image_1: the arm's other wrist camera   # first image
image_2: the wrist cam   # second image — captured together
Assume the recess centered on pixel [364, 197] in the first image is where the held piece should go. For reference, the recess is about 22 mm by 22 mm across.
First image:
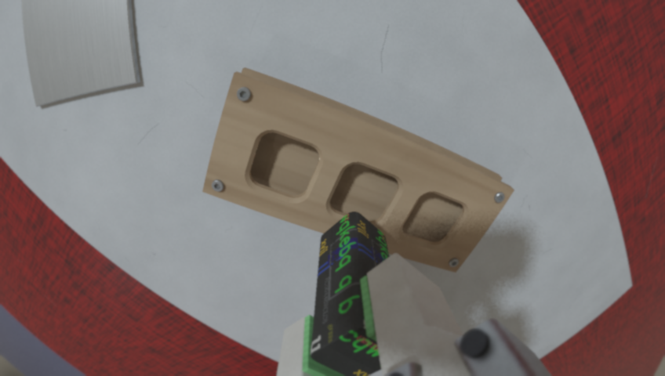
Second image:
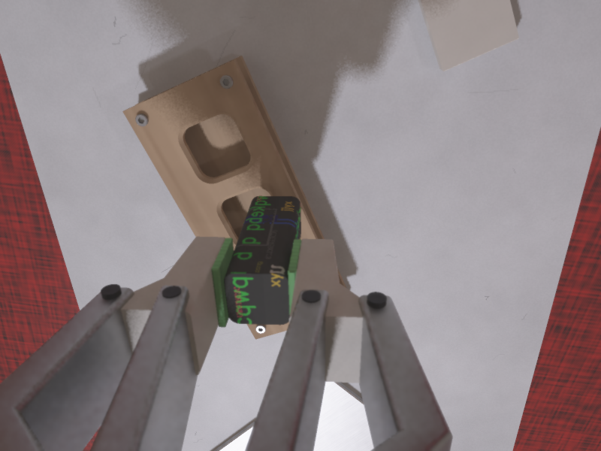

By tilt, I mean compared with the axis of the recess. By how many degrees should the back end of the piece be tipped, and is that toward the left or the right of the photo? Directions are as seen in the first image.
2°, toward the right.
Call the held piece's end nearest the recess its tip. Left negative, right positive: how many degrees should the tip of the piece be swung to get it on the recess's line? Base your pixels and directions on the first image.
-2°
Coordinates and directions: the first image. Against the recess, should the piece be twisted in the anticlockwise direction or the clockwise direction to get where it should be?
anticlockwise
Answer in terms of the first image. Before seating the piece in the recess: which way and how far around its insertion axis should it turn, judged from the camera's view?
counterclockwise 22°
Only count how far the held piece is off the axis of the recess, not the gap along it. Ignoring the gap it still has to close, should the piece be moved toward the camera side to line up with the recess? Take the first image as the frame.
Yes
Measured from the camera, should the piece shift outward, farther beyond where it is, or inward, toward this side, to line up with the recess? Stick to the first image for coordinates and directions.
Inward
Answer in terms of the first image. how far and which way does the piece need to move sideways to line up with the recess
6.4 mm right
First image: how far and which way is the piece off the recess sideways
6.4 mm left
